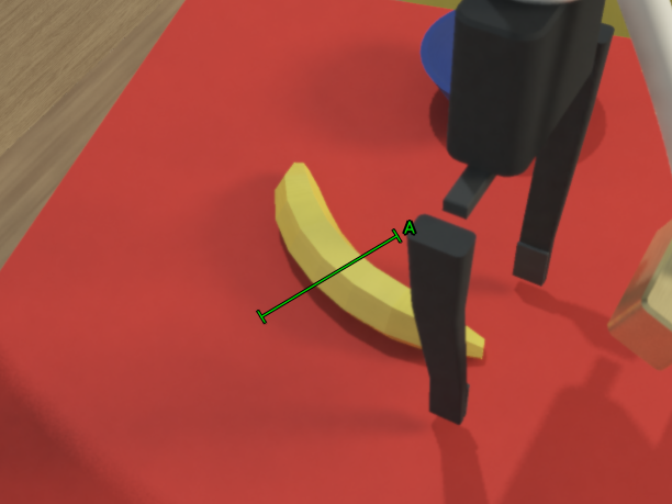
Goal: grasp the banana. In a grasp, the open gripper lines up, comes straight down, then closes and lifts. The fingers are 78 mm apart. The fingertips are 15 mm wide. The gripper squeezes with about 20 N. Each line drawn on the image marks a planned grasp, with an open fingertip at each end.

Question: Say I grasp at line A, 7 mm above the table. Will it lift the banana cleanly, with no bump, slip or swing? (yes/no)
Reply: yes
